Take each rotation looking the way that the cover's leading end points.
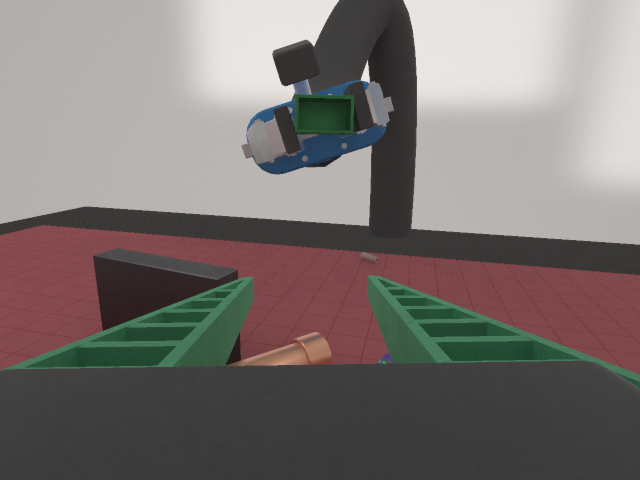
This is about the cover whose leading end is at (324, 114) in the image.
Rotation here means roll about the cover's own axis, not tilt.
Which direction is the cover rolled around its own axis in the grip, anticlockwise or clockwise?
anticlockwise

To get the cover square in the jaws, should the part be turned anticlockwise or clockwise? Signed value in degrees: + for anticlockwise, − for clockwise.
-18
